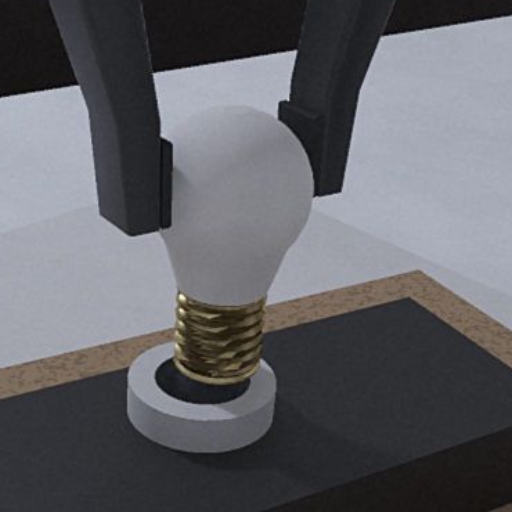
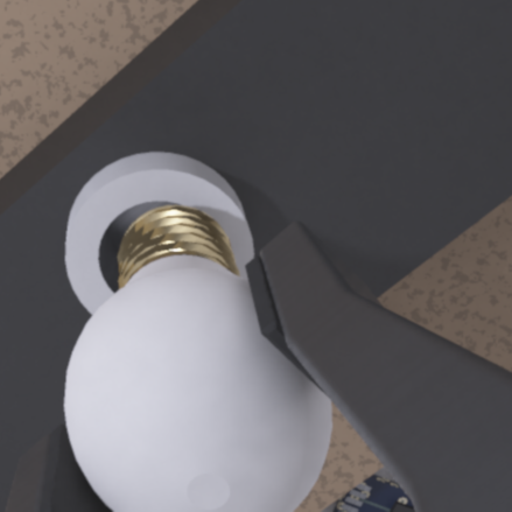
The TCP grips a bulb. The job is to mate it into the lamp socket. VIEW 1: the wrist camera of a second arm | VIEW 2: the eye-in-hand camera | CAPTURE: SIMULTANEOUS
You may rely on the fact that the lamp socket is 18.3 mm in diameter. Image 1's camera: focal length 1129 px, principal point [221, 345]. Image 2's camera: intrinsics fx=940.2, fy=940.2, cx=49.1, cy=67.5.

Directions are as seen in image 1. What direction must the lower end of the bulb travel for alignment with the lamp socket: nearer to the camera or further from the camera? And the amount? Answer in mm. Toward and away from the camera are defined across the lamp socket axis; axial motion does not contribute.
1.4 mm nearer
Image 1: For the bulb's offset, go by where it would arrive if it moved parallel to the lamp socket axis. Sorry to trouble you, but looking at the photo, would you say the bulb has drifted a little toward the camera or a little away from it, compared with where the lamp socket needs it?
away
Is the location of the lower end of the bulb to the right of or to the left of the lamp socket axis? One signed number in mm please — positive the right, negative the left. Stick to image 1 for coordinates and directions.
2.4
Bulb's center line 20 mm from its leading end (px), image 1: [223, 268]
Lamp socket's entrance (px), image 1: [202, 377]
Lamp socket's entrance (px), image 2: [159, 257]
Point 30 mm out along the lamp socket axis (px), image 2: [171, 371]
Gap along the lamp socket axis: 2.8 mm
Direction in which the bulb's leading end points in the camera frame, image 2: [0.06, -0.26, 0.96]
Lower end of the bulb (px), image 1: [216, 362]
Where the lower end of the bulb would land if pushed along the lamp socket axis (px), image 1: [215, 374]
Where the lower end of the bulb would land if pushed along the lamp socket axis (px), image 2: [173, 246]
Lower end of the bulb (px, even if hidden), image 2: [174, 255]
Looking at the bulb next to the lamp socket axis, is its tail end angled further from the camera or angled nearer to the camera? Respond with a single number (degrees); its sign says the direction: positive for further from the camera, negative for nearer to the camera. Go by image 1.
0
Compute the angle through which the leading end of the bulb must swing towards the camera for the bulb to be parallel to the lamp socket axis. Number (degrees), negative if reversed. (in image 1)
0
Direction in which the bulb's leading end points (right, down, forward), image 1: [-0.07, 0.86, 0.51]
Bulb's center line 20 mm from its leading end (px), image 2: [185, 327]
